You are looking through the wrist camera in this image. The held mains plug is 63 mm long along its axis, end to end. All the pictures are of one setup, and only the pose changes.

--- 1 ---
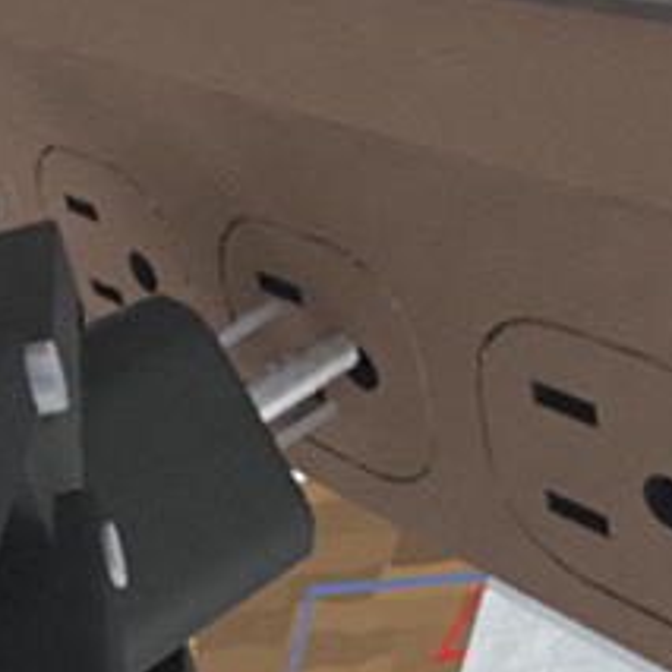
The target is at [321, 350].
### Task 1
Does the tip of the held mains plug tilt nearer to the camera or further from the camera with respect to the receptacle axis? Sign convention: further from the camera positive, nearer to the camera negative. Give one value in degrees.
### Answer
-1

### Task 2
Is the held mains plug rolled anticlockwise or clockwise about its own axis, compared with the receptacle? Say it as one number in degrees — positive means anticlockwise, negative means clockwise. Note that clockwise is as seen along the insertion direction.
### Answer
29

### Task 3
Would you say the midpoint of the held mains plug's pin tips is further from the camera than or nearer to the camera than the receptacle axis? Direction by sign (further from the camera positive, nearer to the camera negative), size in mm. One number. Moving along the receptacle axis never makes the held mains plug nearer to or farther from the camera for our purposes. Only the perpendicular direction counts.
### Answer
0.1

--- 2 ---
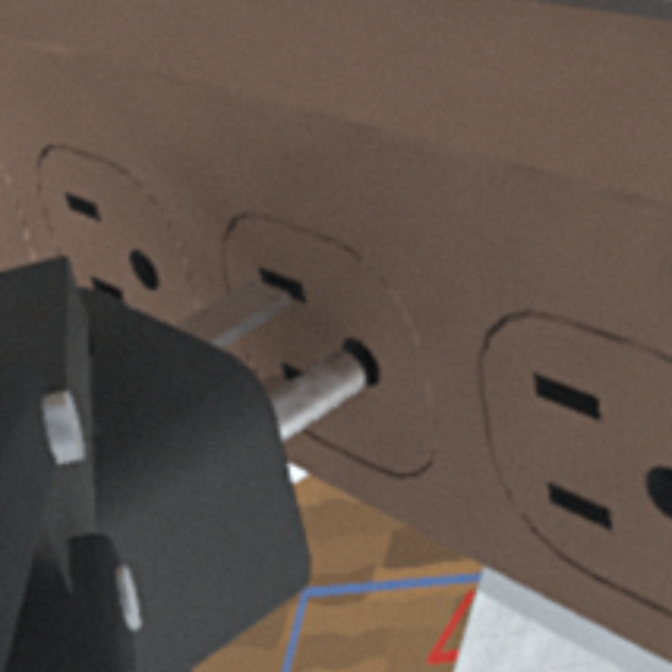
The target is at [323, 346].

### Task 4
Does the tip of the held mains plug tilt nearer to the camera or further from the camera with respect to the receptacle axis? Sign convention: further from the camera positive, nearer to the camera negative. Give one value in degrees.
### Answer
0

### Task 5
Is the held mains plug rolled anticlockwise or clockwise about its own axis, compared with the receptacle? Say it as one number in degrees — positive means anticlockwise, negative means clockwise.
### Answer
0

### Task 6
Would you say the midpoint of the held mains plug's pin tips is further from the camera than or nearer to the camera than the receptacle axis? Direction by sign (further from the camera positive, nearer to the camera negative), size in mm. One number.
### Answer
0.0

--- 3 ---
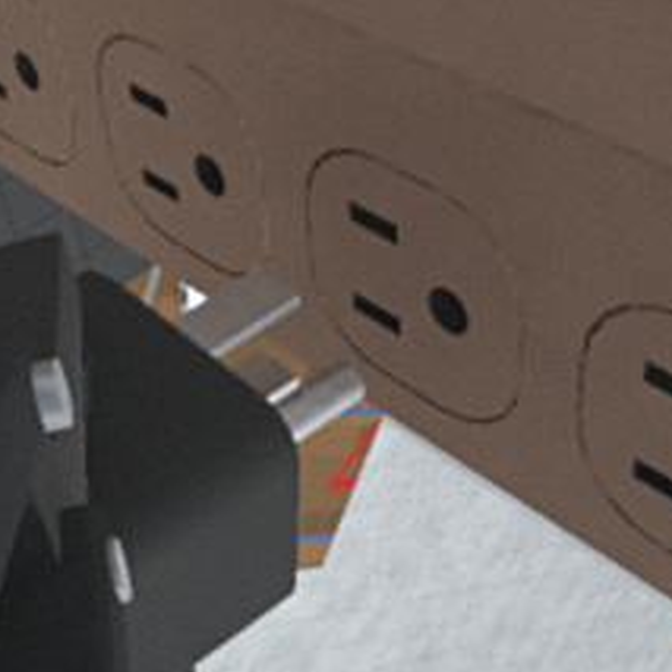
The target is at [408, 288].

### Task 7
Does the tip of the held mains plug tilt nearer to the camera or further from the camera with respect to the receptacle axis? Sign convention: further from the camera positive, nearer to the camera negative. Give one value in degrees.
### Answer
0

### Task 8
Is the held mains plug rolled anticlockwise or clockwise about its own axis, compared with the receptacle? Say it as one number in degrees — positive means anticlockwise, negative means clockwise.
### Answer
-6

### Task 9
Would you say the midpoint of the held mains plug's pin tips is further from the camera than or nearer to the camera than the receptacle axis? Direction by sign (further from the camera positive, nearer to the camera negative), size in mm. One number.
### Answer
3.6

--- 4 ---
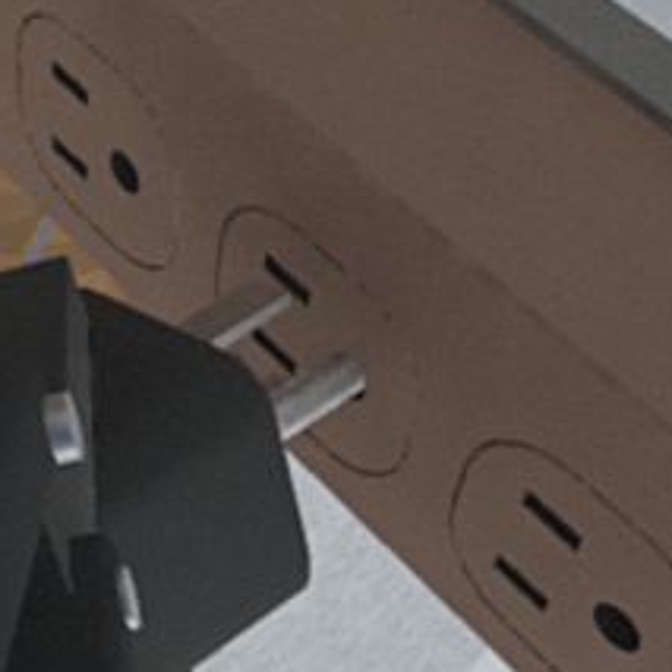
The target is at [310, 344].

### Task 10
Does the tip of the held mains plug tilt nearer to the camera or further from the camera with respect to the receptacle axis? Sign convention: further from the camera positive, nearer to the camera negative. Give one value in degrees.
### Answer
0

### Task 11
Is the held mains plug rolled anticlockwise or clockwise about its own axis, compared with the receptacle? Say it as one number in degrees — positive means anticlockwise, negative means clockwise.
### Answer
26

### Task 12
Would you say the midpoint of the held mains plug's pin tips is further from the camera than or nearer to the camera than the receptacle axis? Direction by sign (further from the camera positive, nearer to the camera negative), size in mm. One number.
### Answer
-5.6

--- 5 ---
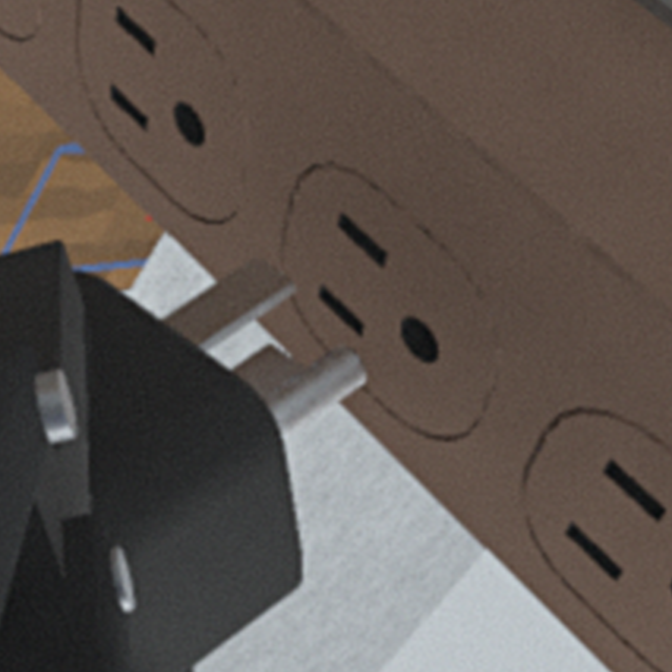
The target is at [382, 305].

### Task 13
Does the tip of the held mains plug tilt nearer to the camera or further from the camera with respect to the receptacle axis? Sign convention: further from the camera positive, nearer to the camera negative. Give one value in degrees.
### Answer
-3

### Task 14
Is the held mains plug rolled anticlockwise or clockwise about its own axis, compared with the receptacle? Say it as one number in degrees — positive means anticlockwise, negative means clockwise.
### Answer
18

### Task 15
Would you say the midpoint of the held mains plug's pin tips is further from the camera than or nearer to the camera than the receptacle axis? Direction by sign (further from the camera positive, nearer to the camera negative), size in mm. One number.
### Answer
-2.4

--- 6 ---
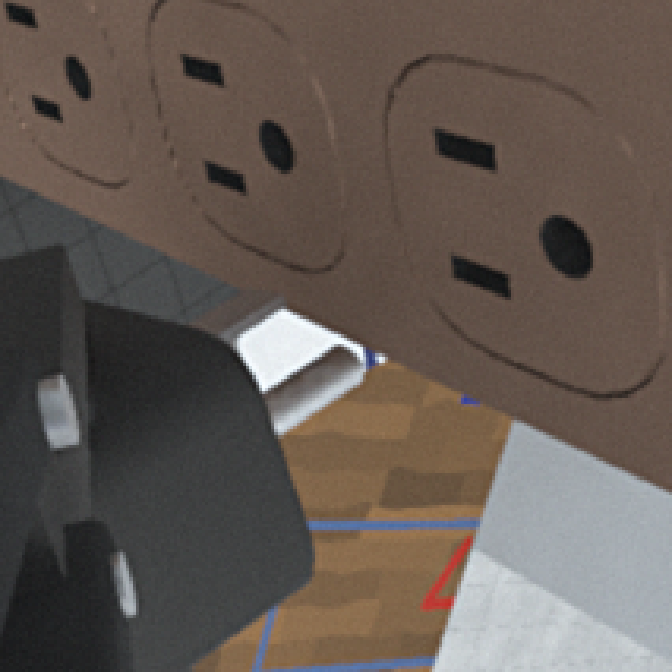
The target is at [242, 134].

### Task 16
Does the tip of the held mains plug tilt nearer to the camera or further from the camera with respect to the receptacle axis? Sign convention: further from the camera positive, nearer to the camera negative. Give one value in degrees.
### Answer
2

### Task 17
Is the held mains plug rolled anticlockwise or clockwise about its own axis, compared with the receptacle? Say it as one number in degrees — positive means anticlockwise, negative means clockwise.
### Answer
9

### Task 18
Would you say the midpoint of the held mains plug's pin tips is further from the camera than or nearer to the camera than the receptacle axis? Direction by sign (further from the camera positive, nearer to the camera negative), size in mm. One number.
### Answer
3.8

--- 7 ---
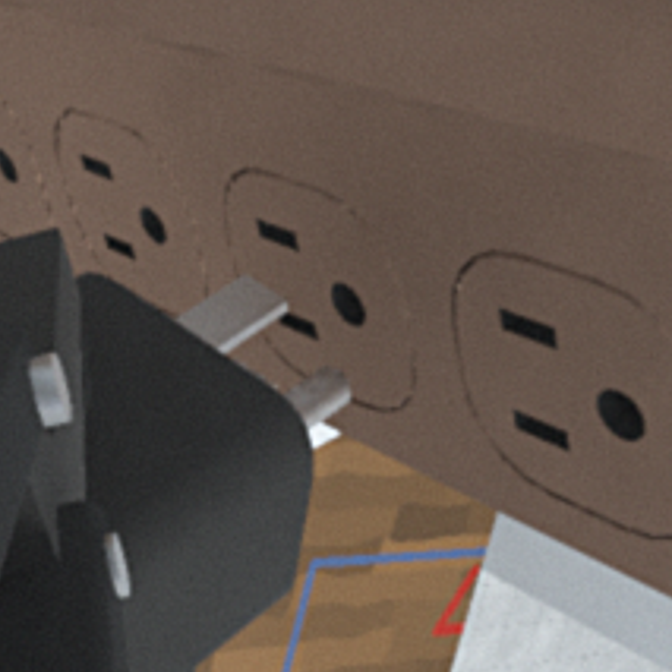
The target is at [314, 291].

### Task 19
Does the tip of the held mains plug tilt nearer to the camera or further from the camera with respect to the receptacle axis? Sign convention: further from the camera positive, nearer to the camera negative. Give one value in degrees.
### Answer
9

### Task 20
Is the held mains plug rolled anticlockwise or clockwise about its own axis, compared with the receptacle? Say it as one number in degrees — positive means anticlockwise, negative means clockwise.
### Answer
-20

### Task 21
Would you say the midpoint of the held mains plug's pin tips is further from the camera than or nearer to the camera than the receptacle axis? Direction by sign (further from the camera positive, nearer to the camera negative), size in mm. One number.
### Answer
-8.6

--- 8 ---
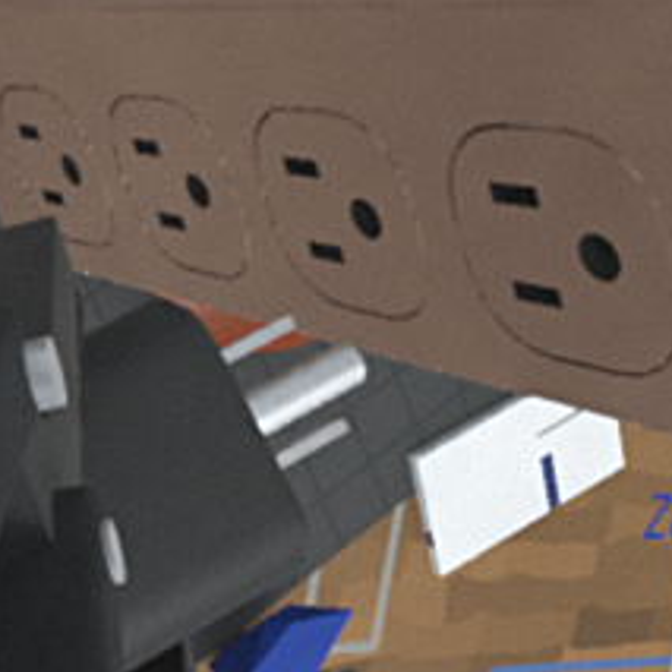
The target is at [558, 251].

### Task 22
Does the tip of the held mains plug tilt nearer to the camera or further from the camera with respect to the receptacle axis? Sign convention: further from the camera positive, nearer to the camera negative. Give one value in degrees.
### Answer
-2

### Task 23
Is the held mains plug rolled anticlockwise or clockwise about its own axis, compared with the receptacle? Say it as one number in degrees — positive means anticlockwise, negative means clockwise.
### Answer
23

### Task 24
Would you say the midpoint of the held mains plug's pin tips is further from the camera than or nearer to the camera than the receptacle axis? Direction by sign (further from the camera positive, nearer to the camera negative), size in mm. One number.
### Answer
3.0
